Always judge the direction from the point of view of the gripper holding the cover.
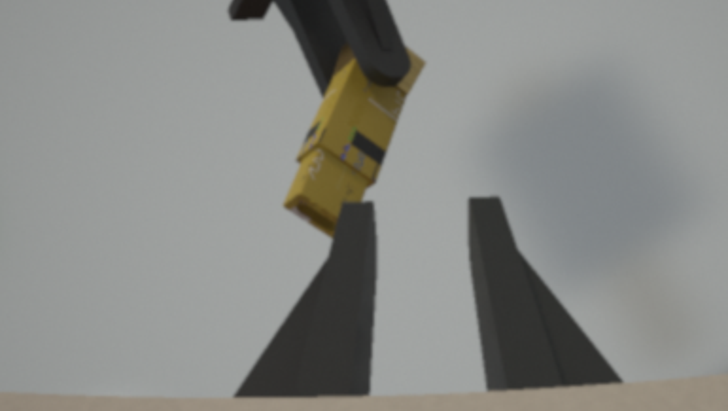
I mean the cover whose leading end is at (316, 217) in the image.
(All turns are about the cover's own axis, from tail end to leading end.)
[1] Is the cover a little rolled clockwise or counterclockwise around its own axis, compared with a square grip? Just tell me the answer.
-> Counterclockwise
